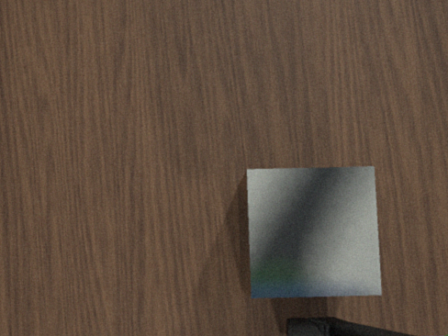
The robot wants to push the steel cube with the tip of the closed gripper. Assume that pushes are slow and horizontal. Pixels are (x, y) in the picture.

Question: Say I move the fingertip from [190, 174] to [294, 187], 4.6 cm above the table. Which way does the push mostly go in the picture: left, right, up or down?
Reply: right

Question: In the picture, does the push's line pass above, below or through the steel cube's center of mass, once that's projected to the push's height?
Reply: Above it

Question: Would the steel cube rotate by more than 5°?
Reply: Yes
